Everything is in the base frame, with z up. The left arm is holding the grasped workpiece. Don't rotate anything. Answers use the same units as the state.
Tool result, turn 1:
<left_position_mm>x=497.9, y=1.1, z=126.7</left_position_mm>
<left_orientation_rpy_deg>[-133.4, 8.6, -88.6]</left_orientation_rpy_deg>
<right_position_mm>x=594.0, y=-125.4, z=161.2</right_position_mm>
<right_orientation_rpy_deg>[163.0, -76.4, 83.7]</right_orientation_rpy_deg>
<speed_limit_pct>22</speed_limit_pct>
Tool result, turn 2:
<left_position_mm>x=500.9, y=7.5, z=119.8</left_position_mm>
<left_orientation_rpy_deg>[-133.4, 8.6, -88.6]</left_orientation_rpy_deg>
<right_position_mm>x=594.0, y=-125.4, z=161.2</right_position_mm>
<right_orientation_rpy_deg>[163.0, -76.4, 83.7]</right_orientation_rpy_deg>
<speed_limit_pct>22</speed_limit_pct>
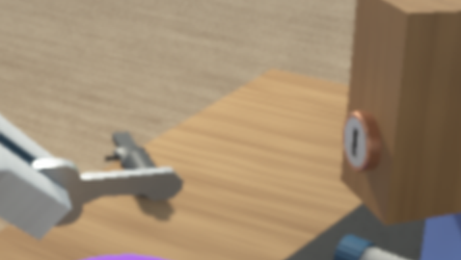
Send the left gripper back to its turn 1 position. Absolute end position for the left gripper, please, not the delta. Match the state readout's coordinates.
x=497.9, y=1.1, z=126.7
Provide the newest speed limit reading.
22%
